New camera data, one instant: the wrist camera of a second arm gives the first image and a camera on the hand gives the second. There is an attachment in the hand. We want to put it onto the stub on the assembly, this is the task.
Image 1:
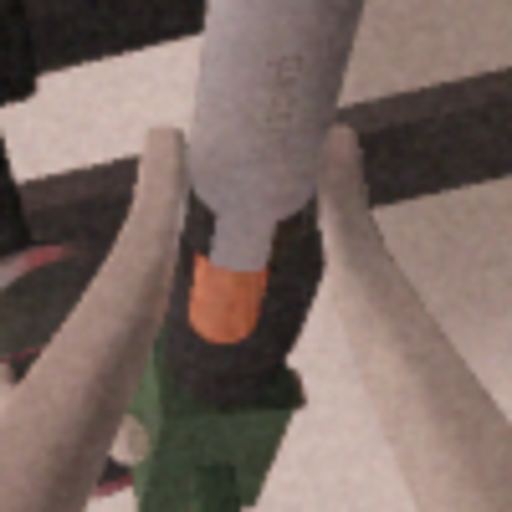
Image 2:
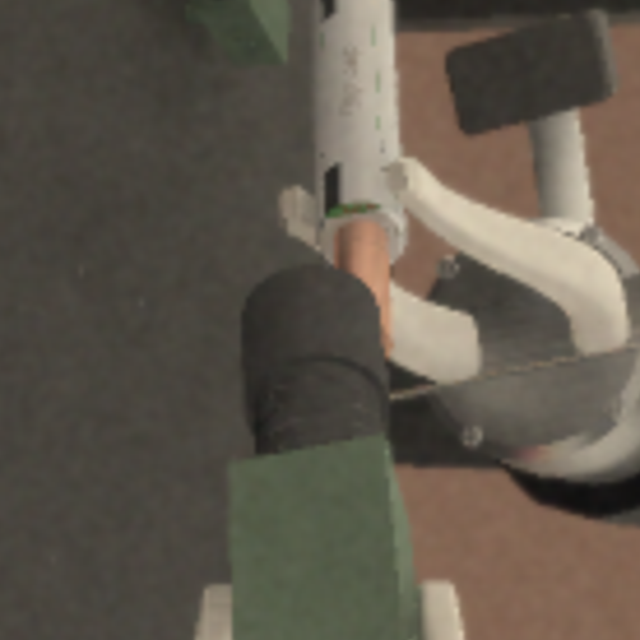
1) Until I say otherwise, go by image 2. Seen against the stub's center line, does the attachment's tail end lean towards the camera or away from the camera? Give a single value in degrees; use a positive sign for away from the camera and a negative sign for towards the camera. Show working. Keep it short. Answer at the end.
Leading end at (310,317)
50 mm back along its center line: (329,609)
If it were straight, that would be at (312,612)
The difference has a component of 2.2 px towards the camera
At about 5.09 px/mm, that's 2.2 / 5.09 = 0.4 mm
Its tail end leans asin(0.4 / 50) = 0° that way
Final answer: 0
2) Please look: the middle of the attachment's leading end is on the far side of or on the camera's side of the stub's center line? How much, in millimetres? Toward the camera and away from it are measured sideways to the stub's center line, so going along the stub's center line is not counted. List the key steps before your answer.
Image 2: leading end at (310,317), stub at (364,346)
Image 1: leading end at (253,247), stub at (223,312)
Let g be the gap along the axis, d the offset away from image 2's camera, and s the offset to the right in image 2
s ≈ -7.4 mm
In image 2 it looks -4.2 mm out along the axis: 0.69 g + 0.72 d + 0.02 s = -4.2
In image 1 it looks 2.1 mm across the axis (right is positive): 0.5 d - 0.87 s = 2.1
Solving: g = 3.2 mm, d = -8.7 mm
Final answer: camera's side, 8.7 mm
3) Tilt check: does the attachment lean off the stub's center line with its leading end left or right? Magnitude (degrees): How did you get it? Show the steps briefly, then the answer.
Leading end at (310,317)
50 mm back along its center line: (329,609)
If it were straight, that would be at (312,612)
The difference has a component of 16.7 px right
At about 8.58 px/mm, that's 16.7 / 8.58 = 1.9 mm
Its tail end leans asin(1.9 / 50) = 2° that way, so its leading end points left
Final answer: left, 2°
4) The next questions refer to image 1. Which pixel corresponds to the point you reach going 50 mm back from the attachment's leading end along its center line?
(205,407)
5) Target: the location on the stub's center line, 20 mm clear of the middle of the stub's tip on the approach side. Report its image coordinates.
(209,380)
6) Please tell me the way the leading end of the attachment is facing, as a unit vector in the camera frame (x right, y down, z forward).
[0.14, -0.56, -0.82]
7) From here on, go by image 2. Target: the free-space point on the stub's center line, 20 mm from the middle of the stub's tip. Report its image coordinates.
(368,450)
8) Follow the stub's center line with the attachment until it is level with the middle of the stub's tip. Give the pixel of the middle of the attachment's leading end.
(310,301)
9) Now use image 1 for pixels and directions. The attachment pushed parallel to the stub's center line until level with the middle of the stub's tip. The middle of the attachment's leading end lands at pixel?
(255,234)
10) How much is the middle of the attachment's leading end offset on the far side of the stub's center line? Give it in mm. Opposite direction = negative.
11.3
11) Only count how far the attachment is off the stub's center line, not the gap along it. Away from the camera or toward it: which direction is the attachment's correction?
Toward the camera.
